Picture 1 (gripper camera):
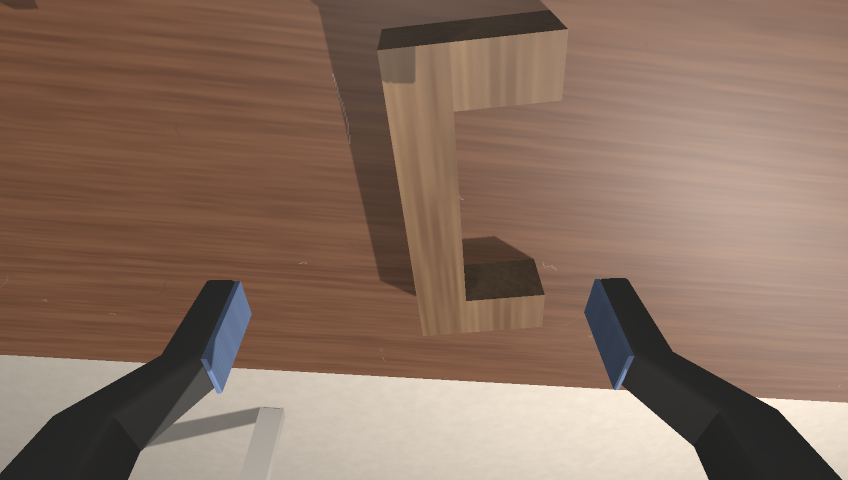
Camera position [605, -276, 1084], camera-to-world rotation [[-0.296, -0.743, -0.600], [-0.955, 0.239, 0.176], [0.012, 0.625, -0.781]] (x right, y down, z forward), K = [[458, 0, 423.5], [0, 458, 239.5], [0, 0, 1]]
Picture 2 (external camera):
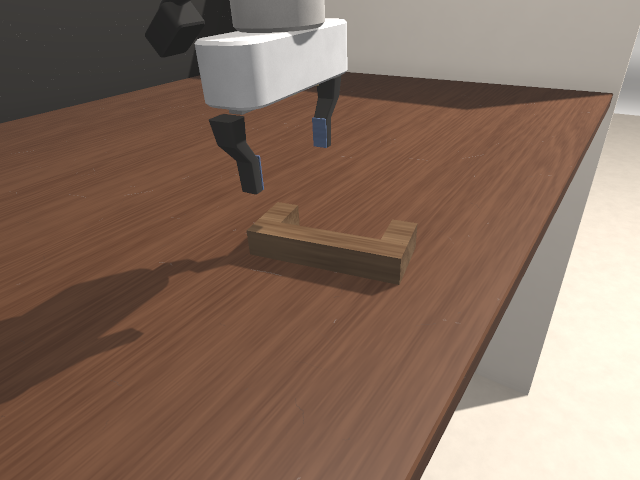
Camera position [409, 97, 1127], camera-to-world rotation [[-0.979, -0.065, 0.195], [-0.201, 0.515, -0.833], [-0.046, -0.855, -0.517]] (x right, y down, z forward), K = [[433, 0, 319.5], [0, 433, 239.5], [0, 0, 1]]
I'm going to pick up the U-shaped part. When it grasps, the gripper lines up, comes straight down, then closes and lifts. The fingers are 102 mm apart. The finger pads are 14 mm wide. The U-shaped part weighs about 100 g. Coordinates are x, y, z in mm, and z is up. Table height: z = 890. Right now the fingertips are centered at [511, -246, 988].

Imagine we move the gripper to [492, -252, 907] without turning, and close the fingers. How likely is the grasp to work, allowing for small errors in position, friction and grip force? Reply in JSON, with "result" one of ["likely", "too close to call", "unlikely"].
{"result": "likely"}

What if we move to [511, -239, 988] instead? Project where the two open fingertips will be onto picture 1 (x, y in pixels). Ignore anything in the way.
[223, 302] and [562, 301]

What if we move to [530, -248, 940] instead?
[261, 162] and [549, 161]

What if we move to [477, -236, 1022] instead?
[242, 470] and [596, 466]

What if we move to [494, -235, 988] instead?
[240, 339] and [555, 337]

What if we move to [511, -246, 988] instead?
[245, 295] and [588, 294]

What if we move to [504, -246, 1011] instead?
[233, 377] and [616, 374]

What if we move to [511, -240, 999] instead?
[215, 331] and [578, 328]

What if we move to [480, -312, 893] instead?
[461, 167] and [675, 166]
